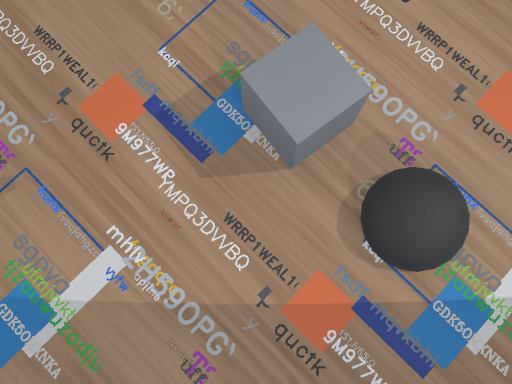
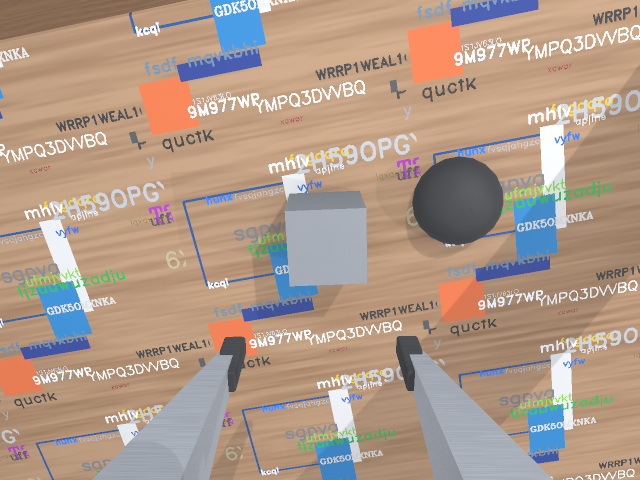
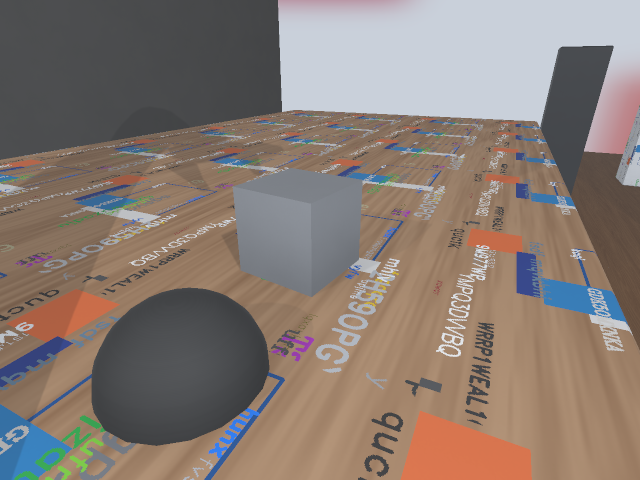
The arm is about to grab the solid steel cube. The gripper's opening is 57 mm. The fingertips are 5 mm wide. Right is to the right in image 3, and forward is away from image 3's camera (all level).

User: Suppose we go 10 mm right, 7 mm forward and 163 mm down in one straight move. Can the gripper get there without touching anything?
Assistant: No.
